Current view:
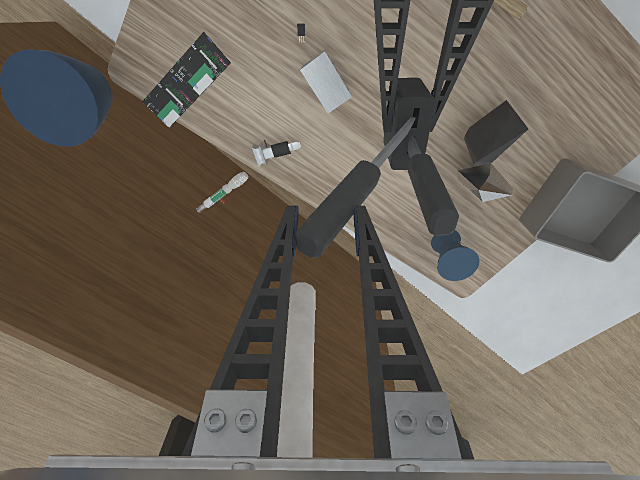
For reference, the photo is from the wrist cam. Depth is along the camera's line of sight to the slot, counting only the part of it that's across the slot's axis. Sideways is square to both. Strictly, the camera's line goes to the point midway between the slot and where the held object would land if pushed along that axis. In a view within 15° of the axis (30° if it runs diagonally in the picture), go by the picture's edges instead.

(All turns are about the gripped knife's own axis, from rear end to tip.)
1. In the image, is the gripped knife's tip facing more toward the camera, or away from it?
away
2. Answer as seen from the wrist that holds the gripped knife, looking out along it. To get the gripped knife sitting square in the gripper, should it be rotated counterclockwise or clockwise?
counterclockwise
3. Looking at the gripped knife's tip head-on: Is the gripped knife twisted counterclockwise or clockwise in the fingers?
counterclockwise
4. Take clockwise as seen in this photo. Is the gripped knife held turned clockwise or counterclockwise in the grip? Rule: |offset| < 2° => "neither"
clockwise
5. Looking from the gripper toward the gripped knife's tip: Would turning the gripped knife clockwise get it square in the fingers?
no
